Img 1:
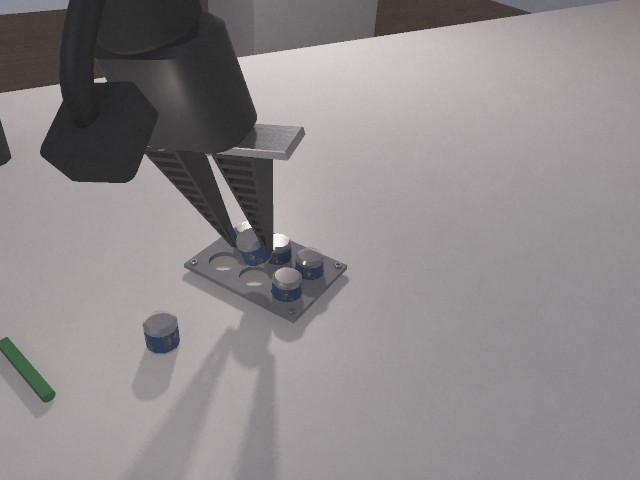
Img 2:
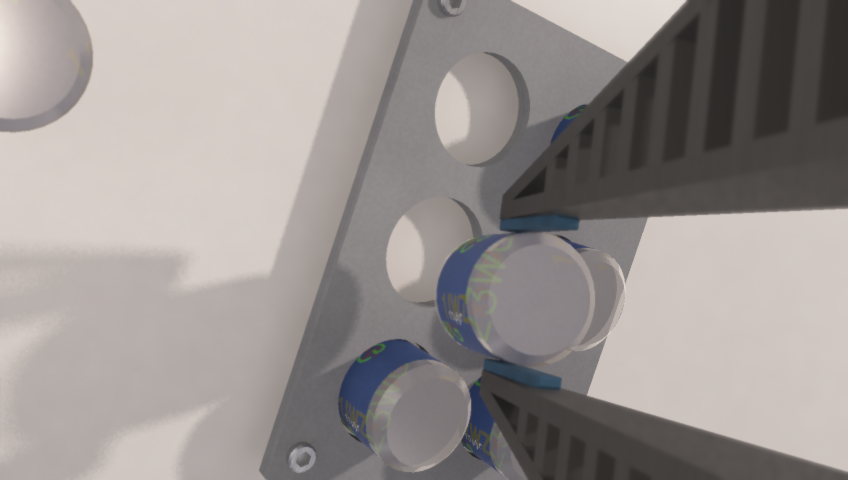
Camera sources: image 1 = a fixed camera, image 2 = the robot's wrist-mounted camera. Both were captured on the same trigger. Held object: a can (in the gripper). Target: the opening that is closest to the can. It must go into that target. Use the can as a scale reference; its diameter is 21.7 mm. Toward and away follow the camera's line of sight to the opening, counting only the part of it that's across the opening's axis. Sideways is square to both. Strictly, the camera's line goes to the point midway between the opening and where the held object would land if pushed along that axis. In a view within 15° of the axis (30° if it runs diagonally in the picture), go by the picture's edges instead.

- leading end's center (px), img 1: [259, 258]
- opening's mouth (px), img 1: [254, 275]
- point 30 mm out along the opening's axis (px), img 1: [253, 244]
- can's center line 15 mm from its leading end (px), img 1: [252, 244]
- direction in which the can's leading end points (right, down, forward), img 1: [0.22, 0.69, 0.69]
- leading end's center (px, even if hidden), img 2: [486, 293]
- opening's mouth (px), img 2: [436, 252]
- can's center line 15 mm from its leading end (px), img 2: [519, 297]
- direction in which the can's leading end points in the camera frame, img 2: [-0.30, 0.02, 0.95]
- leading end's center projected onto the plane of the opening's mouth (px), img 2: [436, 270]
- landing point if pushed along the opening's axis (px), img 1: [259, 276]
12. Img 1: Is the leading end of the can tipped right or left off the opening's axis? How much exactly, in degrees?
16.8° right
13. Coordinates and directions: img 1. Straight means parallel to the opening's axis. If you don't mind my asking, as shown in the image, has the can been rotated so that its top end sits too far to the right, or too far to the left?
Its top end sits 16.8° too far to the left.
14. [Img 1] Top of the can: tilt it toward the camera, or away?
Away
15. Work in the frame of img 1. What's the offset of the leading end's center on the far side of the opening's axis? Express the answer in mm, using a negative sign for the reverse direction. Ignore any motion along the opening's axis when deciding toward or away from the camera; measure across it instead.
-1
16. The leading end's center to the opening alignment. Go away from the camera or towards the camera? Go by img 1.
away
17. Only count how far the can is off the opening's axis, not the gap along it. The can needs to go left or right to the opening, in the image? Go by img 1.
Left
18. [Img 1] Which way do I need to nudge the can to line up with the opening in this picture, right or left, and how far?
Left, 4 mm
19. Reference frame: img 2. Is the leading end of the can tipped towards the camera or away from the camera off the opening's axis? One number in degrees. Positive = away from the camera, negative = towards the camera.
17.1
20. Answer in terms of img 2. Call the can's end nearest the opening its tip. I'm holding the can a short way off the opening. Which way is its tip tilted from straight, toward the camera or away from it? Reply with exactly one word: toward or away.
away
